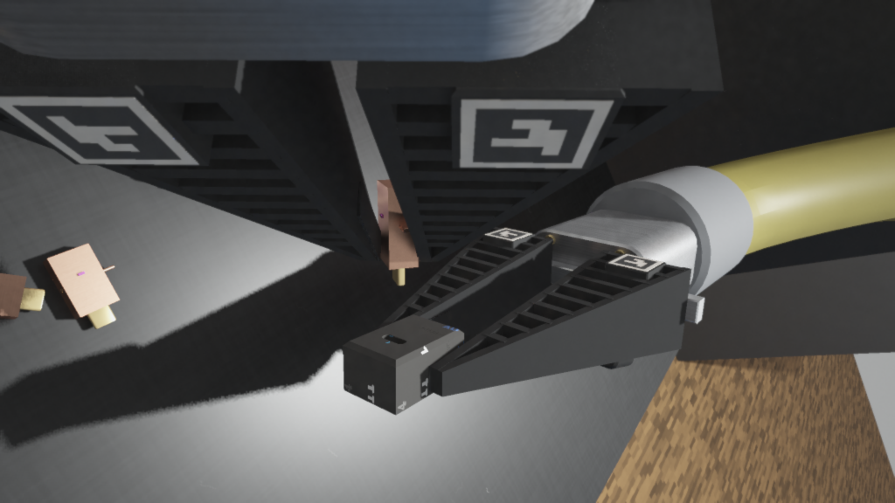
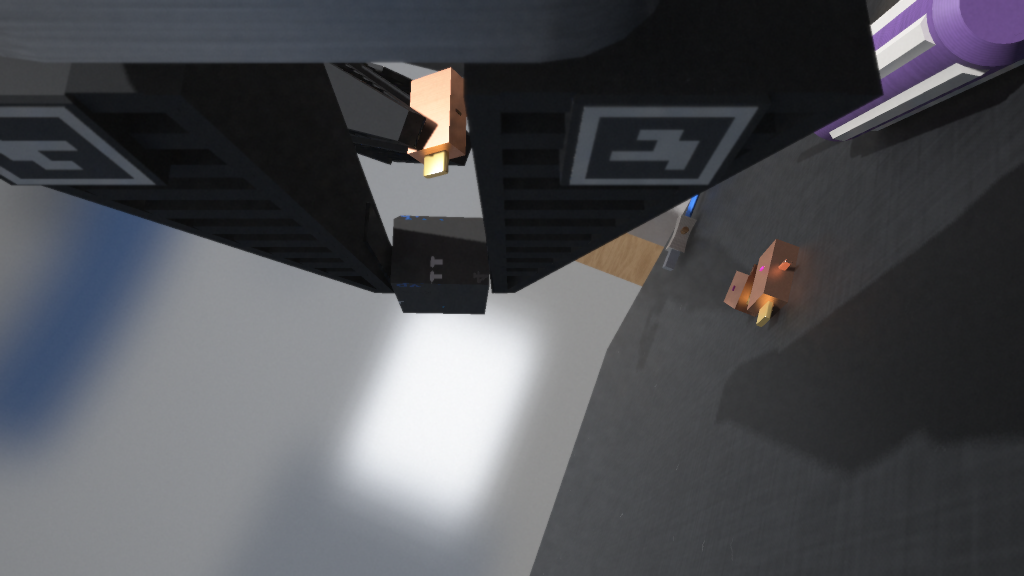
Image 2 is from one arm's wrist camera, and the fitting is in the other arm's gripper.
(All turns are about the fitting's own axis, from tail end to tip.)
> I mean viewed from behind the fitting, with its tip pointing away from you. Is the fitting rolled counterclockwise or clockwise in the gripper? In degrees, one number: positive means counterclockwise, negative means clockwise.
+20
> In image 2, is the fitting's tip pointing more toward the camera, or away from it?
toward
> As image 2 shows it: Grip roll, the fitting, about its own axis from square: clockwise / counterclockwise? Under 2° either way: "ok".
clockwise
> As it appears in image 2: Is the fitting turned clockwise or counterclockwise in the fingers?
clockwise
